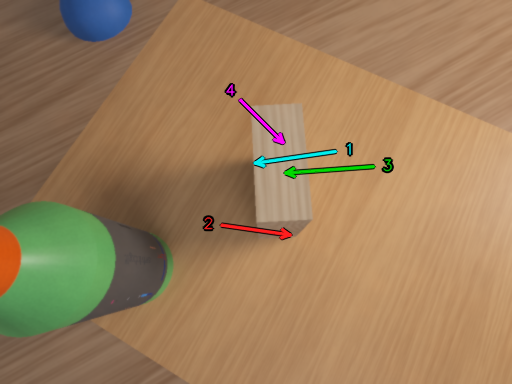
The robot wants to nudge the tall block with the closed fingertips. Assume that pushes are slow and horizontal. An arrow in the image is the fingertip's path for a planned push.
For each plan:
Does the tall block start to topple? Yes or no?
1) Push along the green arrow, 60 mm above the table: Yes
